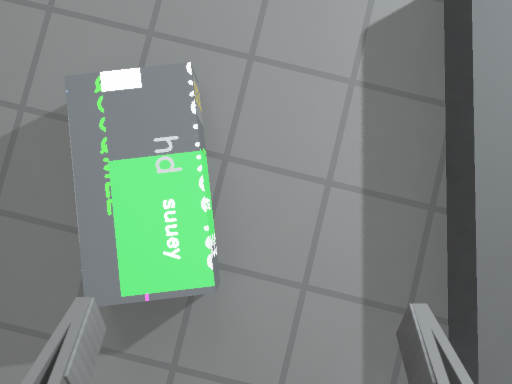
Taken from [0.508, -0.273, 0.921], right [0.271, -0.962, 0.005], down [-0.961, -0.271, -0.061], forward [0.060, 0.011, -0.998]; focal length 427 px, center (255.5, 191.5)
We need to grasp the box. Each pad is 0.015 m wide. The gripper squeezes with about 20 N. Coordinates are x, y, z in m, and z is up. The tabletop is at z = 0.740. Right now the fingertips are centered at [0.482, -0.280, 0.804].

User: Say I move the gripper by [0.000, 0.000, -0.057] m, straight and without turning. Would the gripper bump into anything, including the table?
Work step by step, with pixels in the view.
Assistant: Path of the gripper's tip: [251, 316] to [252, 283]
Height above the table: 0.064 m to 0.008 m
After 0.037 m, a finger hits the box at [132, 301].
Answer: Yes
